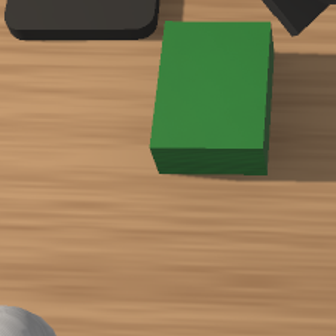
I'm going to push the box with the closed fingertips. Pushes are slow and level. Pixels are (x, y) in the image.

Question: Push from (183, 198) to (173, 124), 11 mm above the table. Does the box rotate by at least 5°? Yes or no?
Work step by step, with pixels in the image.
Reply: In the image, it goes mostly up.
The center of mass is at (215, 97).
The push's line passes left of the center of mass.
Pushing up, left of the center of mass, turns it clockwise.
Answer: Yes
